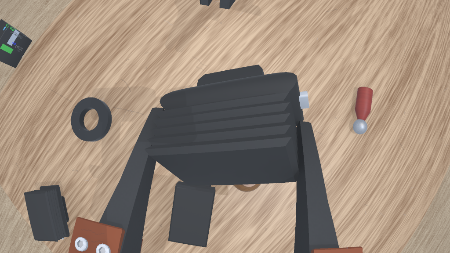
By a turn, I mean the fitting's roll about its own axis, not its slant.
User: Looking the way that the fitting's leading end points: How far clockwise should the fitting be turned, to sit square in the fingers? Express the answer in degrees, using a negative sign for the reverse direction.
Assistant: 21
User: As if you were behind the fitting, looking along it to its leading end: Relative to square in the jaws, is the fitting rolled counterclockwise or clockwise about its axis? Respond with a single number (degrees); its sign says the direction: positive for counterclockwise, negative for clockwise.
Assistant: 21
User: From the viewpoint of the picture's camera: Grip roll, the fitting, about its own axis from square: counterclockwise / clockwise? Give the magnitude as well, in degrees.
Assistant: counterclockwise, 21 degrees
